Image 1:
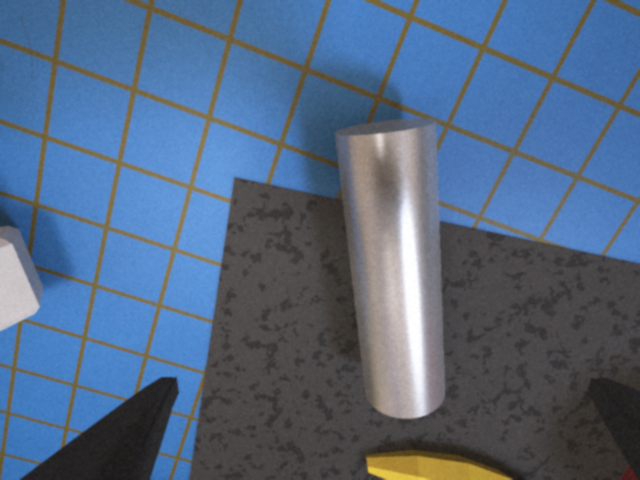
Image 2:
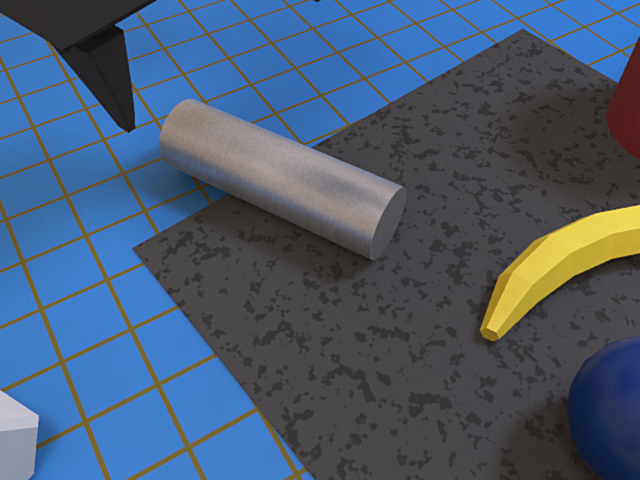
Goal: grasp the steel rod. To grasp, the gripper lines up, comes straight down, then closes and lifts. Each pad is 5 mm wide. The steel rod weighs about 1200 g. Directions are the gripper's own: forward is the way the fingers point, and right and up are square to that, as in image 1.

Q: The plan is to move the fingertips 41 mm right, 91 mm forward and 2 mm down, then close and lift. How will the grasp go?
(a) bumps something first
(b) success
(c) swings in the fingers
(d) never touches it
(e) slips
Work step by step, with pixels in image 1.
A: Open fingertips: [327, 256] and [559, 256]
Their height above the table: 10 mm
Way in: clear.
The fingers overlap it by 30 mm from their tips.
Width at the pads: 39 mm
Once gripped, the pads press on it about 5° from head-on.
Weight: about 1200 g
Center of mass: [395, 273], 4 mm horizontally from the middle of where it's gripped
The pads can hold that.
Answer: b
